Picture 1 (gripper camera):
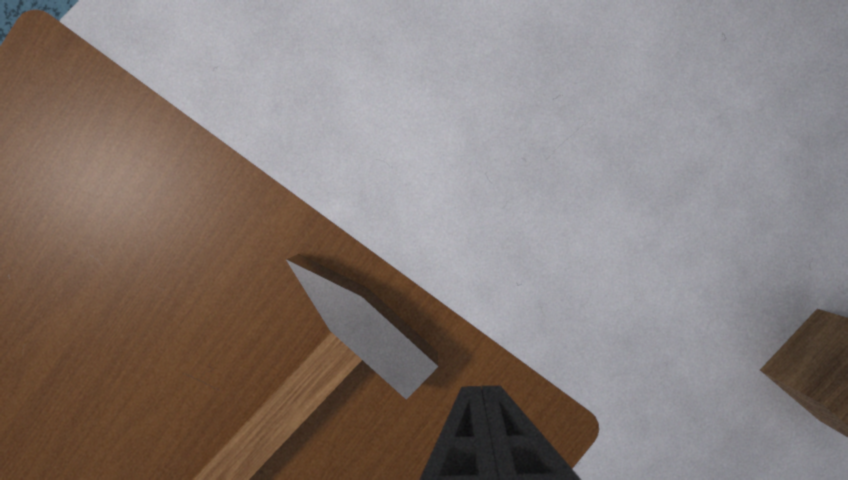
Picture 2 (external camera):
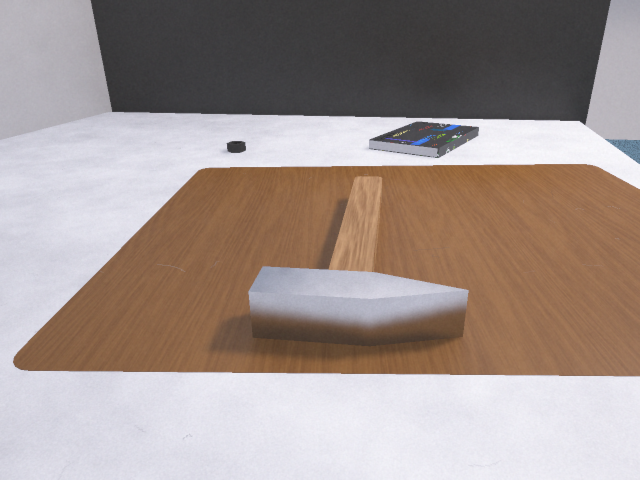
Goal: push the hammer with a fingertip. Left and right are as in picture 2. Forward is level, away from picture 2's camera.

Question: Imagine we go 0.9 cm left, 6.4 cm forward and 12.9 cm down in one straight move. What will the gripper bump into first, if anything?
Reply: Nothing
